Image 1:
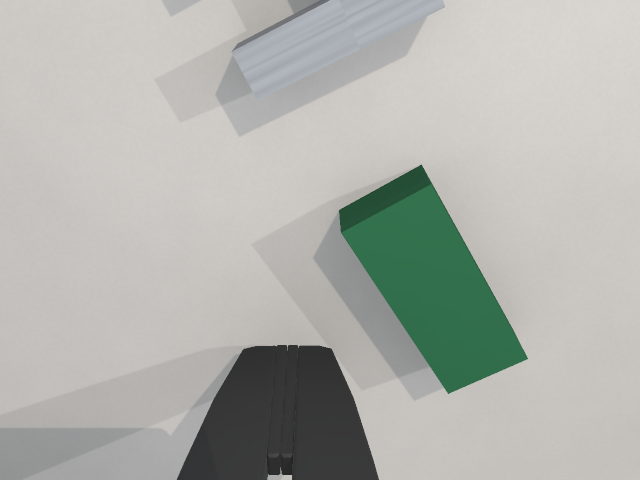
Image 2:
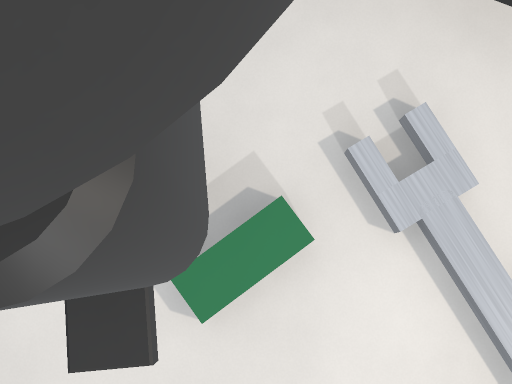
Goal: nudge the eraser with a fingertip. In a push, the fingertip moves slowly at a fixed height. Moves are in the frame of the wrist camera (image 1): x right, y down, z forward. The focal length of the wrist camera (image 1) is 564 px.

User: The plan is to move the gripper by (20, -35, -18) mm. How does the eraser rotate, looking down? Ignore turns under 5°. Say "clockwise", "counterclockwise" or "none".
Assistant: clockwise
